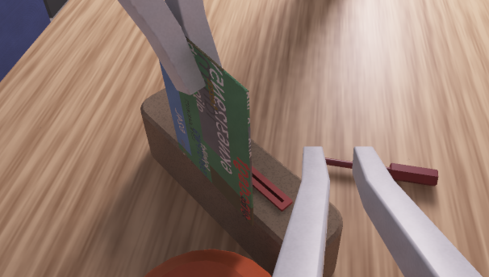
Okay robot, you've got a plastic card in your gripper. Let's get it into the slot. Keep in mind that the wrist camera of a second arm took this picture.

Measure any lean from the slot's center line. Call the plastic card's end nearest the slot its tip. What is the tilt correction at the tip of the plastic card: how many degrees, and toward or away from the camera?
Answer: 6.7° toward the camera
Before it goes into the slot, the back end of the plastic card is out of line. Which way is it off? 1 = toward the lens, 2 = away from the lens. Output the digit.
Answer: 1
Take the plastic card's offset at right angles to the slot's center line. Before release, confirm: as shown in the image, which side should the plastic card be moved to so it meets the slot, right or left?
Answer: Right
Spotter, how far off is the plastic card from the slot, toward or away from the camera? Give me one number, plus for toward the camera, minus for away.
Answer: +12 mm
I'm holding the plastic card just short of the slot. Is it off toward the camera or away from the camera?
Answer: It's off toward the camera.
